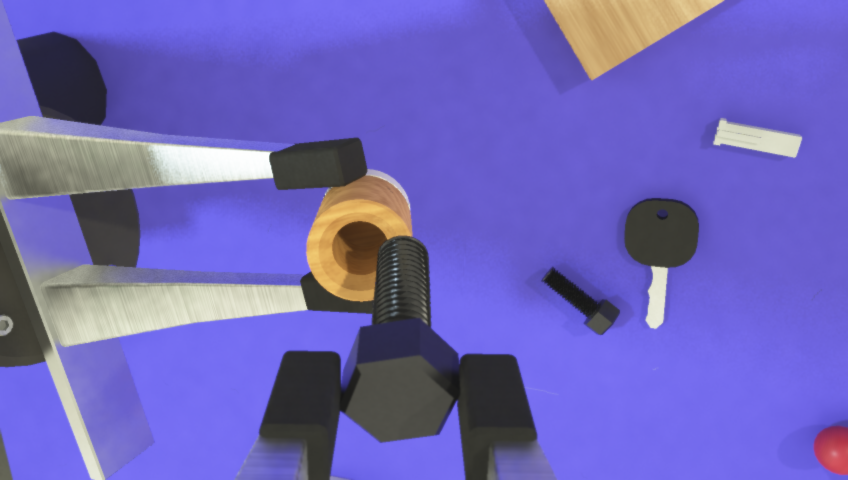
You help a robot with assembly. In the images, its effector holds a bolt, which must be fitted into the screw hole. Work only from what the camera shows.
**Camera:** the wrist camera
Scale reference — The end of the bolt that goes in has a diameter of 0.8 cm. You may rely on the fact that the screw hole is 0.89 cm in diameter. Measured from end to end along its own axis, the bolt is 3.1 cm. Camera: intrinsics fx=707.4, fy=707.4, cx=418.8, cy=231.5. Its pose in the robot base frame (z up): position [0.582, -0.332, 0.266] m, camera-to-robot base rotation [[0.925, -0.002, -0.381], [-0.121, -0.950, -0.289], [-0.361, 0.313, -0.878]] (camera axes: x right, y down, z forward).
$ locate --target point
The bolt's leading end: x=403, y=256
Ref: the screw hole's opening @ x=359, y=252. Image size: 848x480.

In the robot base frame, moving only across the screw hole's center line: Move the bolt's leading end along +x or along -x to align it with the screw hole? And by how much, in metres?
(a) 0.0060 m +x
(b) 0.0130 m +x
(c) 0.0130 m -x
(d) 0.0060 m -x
d
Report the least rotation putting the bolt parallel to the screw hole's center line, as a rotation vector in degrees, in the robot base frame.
[-13, 3, 6]
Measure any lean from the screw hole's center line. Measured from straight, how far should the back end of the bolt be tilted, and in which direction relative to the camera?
14°, toward the camera
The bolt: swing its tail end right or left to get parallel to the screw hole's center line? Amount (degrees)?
1 deg right
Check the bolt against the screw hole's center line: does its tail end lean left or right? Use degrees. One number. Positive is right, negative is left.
-1
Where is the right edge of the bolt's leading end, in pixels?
x=428, y=257
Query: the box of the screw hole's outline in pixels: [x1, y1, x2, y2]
[331, 224, 388, 279]
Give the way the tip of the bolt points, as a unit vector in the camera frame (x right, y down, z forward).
[0.00, -0.51, 0.86]
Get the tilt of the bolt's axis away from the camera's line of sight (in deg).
33
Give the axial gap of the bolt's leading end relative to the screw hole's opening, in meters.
0.0017
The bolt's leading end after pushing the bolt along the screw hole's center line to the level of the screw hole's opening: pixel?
x=403, y=252
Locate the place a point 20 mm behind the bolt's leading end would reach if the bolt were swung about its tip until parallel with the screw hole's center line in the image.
x=405, y=308
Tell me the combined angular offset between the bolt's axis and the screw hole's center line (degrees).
14
